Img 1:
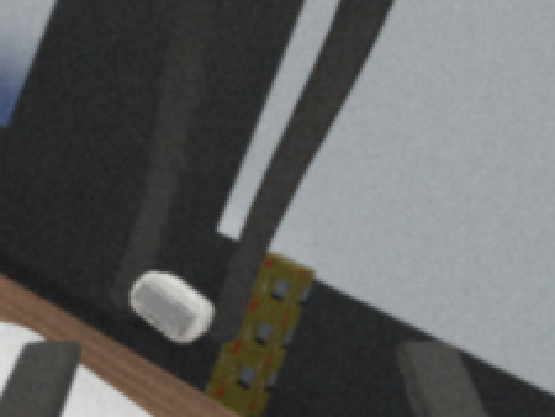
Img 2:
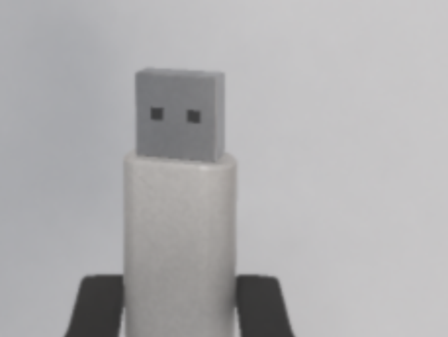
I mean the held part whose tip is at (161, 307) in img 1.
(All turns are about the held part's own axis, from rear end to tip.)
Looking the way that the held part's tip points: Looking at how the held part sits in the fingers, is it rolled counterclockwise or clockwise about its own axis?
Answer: counterclockwise

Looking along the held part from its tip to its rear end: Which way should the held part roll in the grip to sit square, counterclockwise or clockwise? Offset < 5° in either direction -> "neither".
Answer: counterclockwise

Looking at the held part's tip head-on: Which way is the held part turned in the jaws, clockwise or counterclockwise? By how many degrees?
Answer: 18° clockwise

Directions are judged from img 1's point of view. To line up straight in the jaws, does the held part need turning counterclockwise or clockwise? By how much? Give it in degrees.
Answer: 18° counterclockwise
